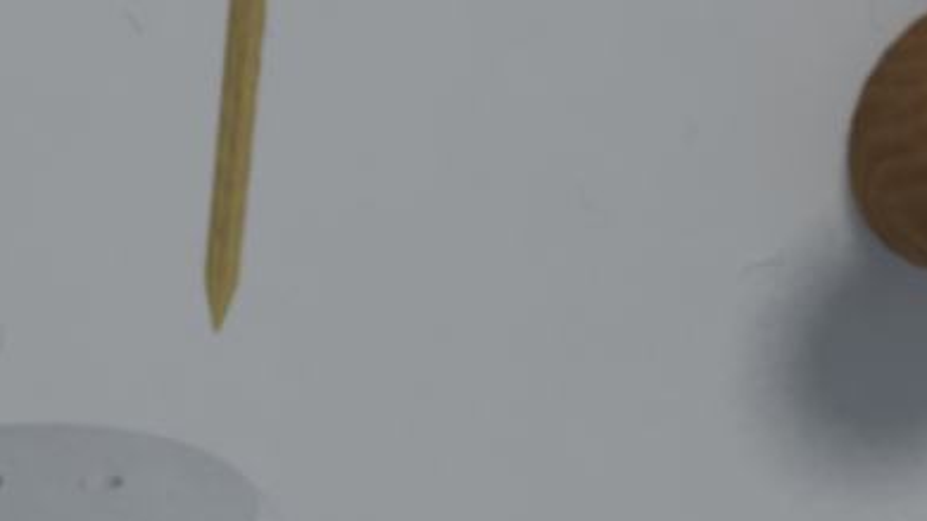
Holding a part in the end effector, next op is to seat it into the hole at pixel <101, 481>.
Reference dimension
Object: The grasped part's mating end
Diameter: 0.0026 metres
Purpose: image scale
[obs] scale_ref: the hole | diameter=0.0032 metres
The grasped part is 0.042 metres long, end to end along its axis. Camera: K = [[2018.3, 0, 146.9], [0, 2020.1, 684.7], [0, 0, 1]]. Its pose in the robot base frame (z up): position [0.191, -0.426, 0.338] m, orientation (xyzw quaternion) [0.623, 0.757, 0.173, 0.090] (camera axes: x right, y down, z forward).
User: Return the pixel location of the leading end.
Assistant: [216, 332]
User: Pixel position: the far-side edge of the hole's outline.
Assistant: [101, 473]
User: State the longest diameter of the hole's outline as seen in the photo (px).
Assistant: 42 px
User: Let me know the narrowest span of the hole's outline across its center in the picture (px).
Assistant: 16 px
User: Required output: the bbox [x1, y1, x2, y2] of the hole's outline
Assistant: [80, 473, 122, 489]
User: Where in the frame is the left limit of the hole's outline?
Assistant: [80, 481]
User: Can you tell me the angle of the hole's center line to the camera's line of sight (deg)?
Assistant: 68°
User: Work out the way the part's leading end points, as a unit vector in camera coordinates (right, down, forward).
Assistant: [-0.08, 0.91, 0.41]
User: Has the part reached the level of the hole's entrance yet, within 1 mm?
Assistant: no
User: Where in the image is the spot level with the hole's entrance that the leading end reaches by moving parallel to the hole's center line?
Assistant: [214, 467]
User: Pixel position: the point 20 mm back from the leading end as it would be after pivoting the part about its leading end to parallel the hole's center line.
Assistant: [221, 55]
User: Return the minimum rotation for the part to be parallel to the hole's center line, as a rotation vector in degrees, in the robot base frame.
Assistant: [0, 3, 5]
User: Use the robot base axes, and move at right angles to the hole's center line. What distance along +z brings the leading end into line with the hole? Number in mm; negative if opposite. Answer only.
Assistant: 2
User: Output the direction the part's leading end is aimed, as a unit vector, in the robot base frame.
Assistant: [0.99, 0.13, -0.05]
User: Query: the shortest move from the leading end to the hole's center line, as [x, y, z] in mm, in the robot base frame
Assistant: [2.1, -8.6, 2.1]
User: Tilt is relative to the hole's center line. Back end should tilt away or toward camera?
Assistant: toward
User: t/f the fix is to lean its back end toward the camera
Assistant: true
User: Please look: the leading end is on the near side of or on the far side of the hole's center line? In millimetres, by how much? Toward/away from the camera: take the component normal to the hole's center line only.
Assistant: far side, 3 mm
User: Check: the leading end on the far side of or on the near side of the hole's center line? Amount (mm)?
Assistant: far side, 3 mm
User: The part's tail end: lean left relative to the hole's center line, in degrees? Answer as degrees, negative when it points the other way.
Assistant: -5
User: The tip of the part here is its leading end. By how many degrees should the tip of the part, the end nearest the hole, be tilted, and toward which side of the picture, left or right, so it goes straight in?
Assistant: 5° to the right
